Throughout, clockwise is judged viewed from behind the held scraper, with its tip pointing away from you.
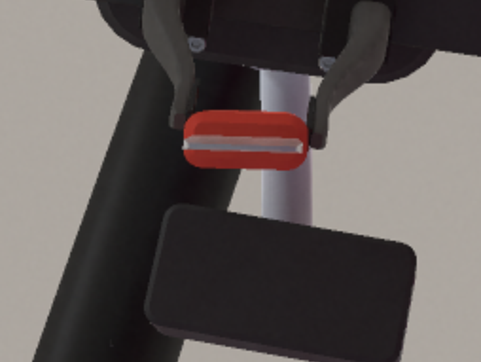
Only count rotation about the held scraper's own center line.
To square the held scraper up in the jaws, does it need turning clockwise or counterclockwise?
counterclockwise

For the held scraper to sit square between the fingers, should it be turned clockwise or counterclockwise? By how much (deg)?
counterclockwise, 6°
